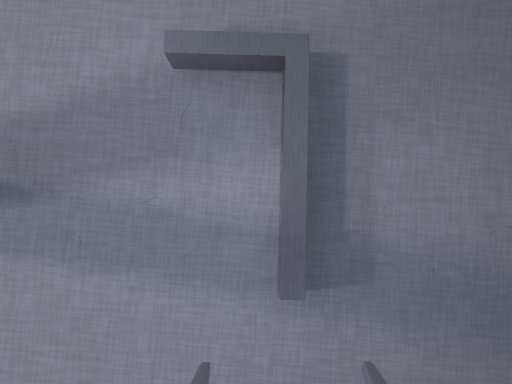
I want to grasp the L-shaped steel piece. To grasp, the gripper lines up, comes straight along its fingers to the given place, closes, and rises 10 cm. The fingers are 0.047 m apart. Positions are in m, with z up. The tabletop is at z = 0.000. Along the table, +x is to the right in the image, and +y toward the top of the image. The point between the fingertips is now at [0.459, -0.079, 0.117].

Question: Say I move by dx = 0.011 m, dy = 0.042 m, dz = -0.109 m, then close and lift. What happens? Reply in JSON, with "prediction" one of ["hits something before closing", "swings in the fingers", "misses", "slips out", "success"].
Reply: {"prediction": "swings in the fingers"}
